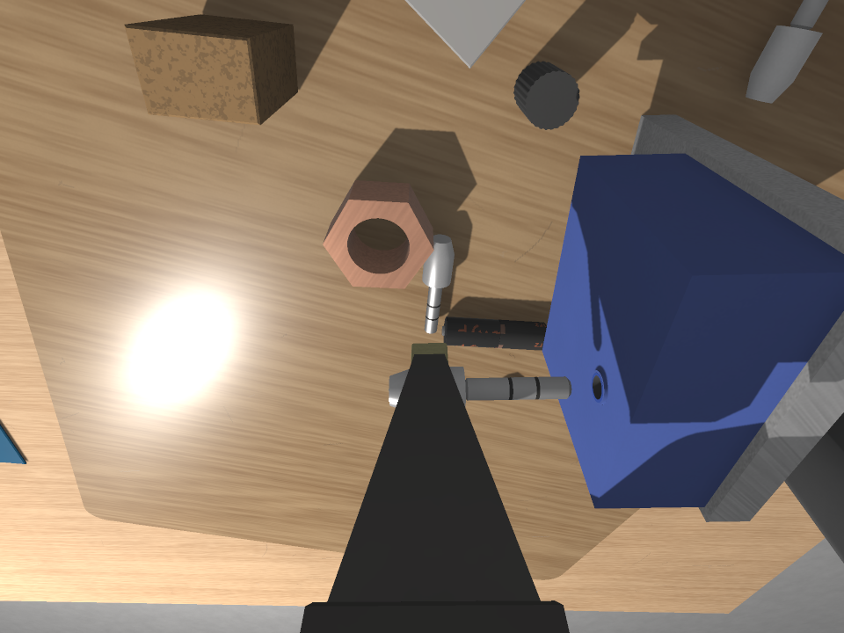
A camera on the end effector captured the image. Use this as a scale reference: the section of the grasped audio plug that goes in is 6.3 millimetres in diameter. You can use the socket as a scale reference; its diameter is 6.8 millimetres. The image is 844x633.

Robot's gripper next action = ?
It's lined up and straight, so push it straight in.

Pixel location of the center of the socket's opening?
(597, 387)

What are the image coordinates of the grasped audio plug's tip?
(569, 387)

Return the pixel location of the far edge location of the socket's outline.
(592, 387)

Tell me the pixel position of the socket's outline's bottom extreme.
(598, 399)

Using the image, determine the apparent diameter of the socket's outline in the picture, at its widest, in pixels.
24 px

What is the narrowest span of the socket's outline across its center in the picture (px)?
9 px

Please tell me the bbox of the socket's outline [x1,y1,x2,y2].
[592, 375, 602, 399]

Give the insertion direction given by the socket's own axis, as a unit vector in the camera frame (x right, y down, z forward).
[1.00, -0.02, -0.01]

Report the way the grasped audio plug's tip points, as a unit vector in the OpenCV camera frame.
[1.00, -0.02, -0.01]

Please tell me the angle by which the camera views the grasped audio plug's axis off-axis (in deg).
72.3°

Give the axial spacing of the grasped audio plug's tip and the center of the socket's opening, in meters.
0.0079 m

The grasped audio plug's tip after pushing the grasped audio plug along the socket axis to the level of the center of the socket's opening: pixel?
(597, 387)

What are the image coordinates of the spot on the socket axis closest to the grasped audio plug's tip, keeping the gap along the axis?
(569, 388)
